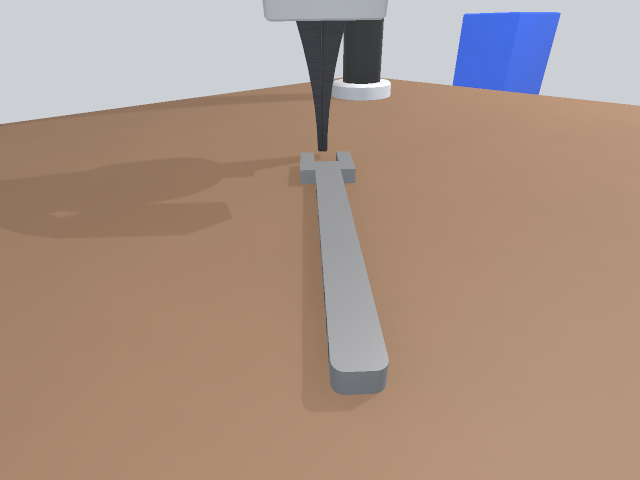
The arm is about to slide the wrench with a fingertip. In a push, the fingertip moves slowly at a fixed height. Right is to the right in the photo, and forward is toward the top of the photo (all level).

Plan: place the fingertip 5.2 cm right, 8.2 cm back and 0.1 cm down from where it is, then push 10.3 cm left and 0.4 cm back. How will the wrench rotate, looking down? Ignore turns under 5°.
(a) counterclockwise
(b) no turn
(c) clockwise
a
